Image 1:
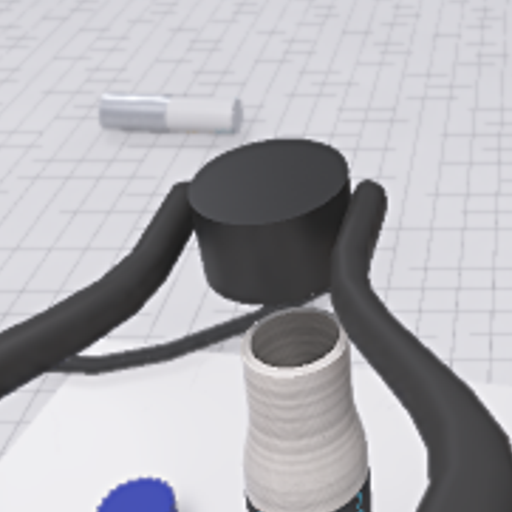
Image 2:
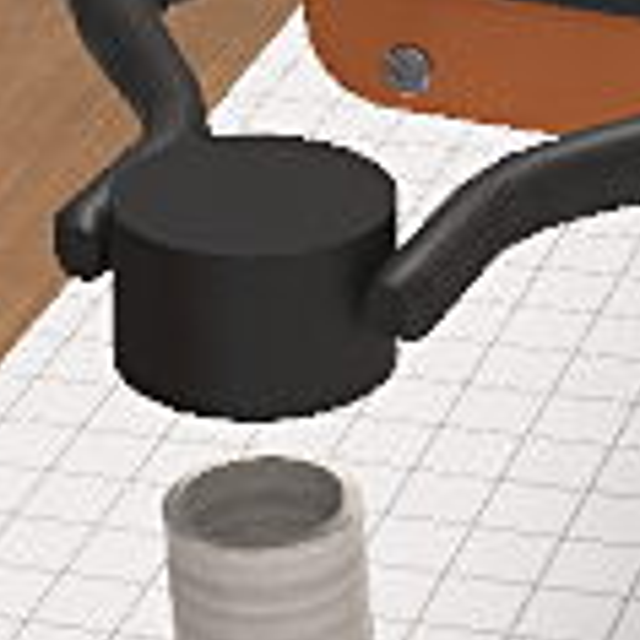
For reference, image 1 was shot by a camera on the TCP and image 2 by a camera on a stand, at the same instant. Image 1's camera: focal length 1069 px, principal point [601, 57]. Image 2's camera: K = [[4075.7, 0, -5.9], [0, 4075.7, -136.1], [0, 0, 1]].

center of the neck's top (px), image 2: [262, 498]
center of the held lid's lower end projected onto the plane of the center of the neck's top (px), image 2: [268, 510]

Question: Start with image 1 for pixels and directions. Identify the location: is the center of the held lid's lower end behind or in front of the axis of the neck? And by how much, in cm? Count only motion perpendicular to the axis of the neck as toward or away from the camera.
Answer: 0.19 cm behind

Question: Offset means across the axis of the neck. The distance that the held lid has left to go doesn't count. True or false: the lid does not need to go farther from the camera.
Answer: True
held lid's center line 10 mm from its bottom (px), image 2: [253, 242]

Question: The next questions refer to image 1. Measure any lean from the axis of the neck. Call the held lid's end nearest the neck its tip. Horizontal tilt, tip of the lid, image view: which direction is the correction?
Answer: Left

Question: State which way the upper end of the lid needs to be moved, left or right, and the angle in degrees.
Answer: Right, 3 degrees
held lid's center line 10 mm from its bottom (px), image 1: [273, 202]
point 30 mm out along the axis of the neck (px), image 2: [233, 163]
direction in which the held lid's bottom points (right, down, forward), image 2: [0.04, 0.94, 0.34]
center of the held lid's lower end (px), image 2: [255, 356]
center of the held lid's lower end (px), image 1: [282, 257]
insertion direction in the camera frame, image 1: [-0.05, 0.91, 0.42]
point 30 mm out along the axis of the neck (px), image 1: [279, 171]
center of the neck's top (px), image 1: [295, 338]

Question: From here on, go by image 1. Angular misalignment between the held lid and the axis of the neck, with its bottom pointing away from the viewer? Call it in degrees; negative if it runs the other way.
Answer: 1
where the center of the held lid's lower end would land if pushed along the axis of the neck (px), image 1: [289, 331]
